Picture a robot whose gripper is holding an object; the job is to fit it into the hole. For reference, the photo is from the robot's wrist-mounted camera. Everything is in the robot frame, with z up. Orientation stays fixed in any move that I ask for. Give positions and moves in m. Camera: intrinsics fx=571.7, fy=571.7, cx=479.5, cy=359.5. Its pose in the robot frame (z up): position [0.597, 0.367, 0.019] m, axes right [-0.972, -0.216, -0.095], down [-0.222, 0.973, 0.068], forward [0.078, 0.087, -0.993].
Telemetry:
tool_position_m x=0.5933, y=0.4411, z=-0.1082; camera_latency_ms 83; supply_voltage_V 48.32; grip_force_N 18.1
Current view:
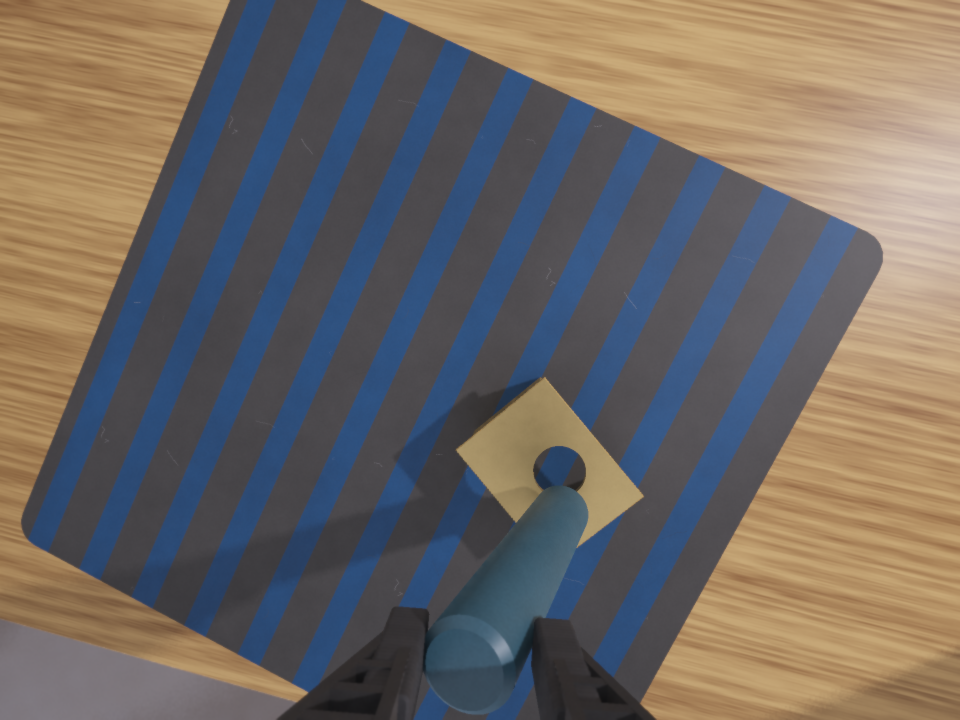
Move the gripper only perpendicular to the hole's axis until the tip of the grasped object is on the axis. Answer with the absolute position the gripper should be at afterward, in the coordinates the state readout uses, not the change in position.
x=0.5963, y=0.4297, z=-0.1082

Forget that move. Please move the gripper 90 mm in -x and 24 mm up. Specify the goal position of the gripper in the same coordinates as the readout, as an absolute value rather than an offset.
x=0.5033, y=0.4411, z=-0.0842
